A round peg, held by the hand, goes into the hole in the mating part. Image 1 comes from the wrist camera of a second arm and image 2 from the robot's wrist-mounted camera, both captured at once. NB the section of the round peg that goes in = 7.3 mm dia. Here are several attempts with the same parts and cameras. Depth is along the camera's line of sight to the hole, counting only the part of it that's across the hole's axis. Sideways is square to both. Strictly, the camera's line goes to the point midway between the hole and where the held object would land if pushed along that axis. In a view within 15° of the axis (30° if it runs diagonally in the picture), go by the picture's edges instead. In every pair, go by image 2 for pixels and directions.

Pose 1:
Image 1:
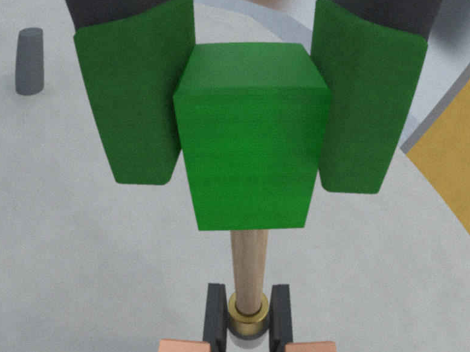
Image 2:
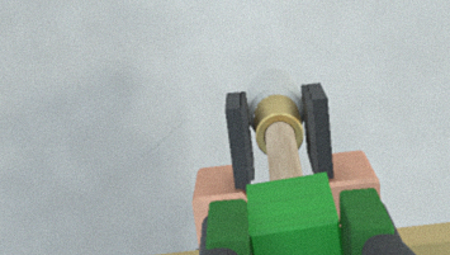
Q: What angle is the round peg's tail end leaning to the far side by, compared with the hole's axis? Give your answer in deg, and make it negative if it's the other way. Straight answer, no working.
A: -2
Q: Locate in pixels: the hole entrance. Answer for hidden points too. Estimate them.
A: (279, 136)
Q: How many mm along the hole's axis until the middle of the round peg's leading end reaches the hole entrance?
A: 0.6 mm

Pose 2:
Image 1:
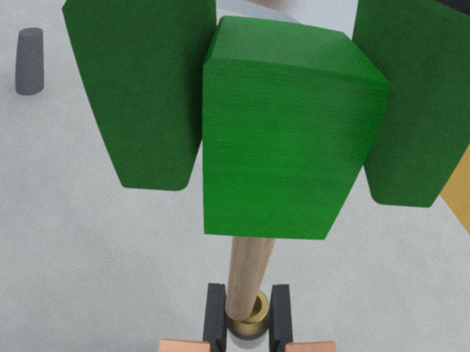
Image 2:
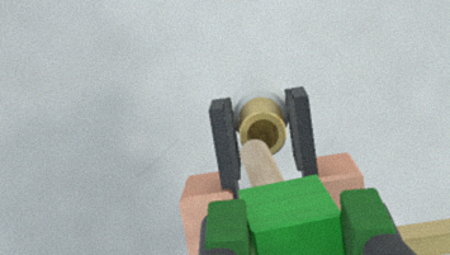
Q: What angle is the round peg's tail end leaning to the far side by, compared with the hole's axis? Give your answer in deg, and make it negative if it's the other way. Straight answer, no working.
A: -2
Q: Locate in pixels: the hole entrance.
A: (263, 134)
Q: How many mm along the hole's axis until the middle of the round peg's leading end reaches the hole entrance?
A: 5.1 mm

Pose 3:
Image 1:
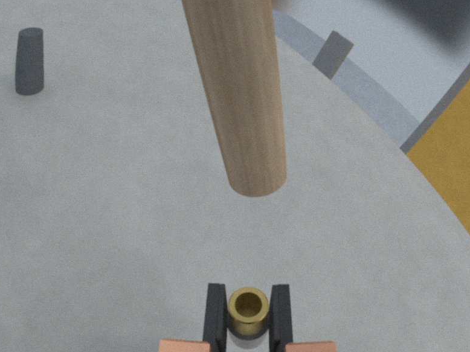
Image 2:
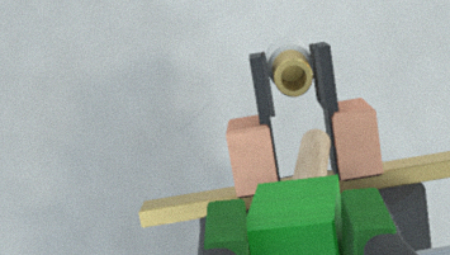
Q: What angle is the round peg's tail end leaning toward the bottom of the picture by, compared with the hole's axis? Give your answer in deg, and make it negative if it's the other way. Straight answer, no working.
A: 1
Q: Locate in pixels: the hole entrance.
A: (293, 78)
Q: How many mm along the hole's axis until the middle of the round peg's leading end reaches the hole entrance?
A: 57.3 mm

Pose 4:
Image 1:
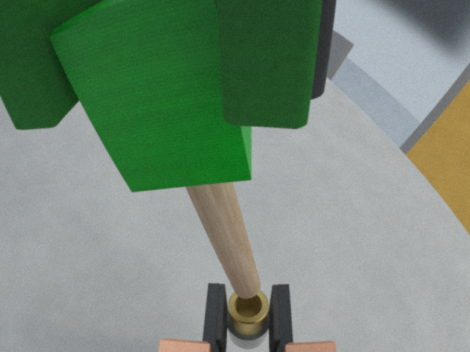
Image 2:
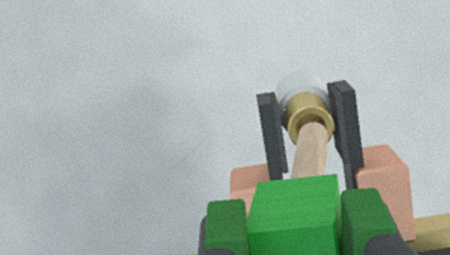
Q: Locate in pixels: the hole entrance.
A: (311, 129)
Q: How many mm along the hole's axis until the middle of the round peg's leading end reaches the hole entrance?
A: 10.8 mm

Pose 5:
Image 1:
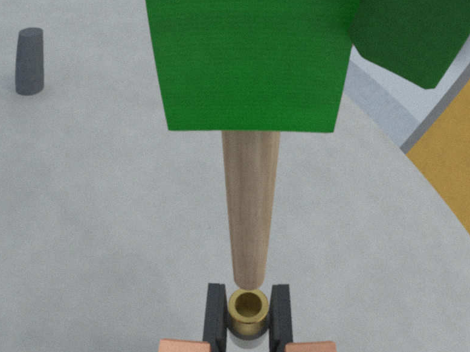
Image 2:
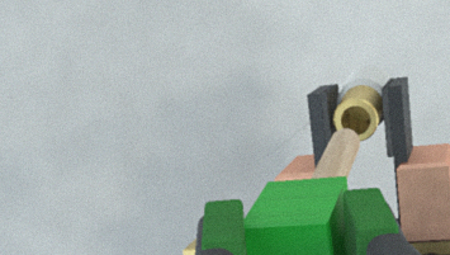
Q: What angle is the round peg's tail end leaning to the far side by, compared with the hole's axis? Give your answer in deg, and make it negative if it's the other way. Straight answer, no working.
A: 0
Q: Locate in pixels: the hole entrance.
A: (355, 120)
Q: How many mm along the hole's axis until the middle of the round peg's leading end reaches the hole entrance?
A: 19.9 mm
